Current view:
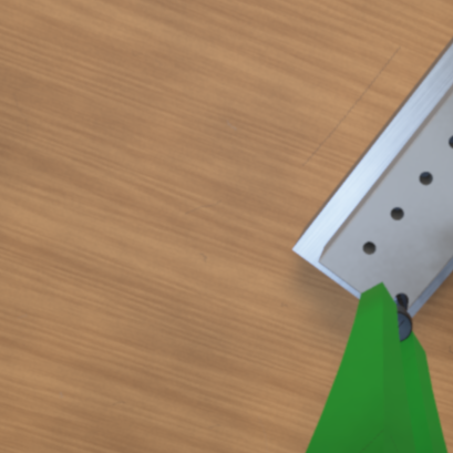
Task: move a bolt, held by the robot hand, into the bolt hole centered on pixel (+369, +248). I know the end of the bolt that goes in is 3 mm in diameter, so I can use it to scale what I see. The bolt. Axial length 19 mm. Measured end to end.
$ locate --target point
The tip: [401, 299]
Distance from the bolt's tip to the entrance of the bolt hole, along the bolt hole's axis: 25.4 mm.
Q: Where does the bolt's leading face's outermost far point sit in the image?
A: [401, 306]

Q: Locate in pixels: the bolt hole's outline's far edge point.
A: [369, 254]

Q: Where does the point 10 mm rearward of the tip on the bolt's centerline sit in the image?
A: [398, 312]

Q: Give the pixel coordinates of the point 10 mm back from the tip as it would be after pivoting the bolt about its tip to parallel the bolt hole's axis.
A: [401, 317]

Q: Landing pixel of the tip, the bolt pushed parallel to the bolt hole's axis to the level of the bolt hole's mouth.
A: [400, 263]

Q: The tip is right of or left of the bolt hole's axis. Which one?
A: right

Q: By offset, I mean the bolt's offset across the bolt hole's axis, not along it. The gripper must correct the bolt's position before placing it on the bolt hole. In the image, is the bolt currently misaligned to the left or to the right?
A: To the right

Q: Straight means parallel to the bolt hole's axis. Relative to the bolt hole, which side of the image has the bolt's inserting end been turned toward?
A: Right

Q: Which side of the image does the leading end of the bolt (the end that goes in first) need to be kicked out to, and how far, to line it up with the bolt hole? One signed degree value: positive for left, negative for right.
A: 4°

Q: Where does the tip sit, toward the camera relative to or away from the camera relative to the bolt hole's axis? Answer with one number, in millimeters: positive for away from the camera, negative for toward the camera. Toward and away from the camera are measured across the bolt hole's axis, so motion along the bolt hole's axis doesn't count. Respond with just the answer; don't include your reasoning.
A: 3.4

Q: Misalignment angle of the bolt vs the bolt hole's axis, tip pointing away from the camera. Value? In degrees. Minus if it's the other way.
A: 5

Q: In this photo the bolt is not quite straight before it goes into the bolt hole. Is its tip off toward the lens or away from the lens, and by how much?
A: Away from the lens, 5°
